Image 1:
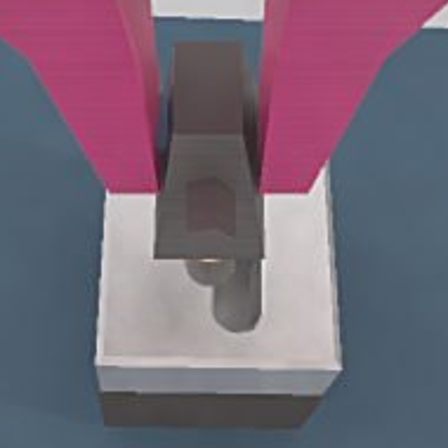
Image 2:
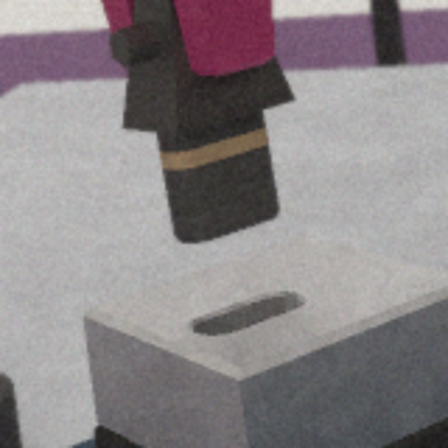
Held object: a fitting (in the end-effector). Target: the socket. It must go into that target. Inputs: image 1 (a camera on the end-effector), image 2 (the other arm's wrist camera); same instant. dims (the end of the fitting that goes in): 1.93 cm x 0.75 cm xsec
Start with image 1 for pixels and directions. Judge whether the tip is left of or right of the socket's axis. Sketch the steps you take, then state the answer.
Tip at (210,228), socket at (238,271)
Gap along the axis ≈ 11.8 mm
Pushed straight in, it lands at (206,256)
Its miss has a component of 34.8 px left
Scale that way ≈ 6.08 px/mm
Offset = 34.8 / 6.08 = 5.7 mm
So: Left
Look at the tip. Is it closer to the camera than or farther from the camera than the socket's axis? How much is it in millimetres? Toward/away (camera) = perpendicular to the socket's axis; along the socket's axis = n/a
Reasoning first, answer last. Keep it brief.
Image 1: tip at (210,228), socket at (238,271)
Image 2: tip at (228,227), socket at (247,312)
Let g be the gap along the axis, d the offset away from image 1's camera, and s the offset to the right in image 1
s ≈ -5.7 mm
In image 1 it looks 5.2 mm out along the axis: 0.35 g + 0.94 d + 0.05 s = 5.2
In image 2 it looks 13.1 mm out along the axis: 0.94 g + 0.16 d - 0.31 s = 13.1
Solving: g = 11.8 mm, d = 1.4 mm
So: Farther, 1.4 mm
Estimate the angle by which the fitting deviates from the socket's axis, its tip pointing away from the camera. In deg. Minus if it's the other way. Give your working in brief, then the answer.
If it were straight, the fitting would be seen about 23° from end-on
It's seen about 22° from end-on
Its rear end leans 23 - 22 = 1° closer to the camera, so its tip points farther from the camera
So: 1
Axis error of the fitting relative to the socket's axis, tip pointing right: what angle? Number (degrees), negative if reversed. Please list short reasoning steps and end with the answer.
Tip at (210,228)
30 mm back along its center line: (208,136)
If it were straight, that would be at (225,136)
The difference has a component of 16.3 px left
At about 8.07 px/mm, that's 16.3 / 8.07 = 2.0 mm
Its rear end leans asin(2.0 / 30) = 4° that way, so its tip points right
So: 4
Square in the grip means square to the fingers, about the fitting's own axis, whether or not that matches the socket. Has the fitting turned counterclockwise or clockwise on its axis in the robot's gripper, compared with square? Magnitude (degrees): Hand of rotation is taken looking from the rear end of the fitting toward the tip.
0 degrees
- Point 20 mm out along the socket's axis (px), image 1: (250,224)
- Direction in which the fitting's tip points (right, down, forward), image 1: [0.00, 0.45, 0.89]
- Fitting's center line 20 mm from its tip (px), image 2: (206,101)
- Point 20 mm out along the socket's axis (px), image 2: (231,186)
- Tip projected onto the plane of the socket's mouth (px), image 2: (237,300)
